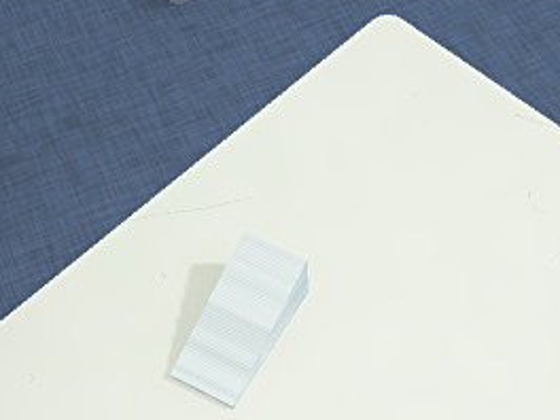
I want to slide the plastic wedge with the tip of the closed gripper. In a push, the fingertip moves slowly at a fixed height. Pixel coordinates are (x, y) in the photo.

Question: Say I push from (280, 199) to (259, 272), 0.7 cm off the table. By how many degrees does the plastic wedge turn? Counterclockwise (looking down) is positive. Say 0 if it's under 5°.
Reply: 0
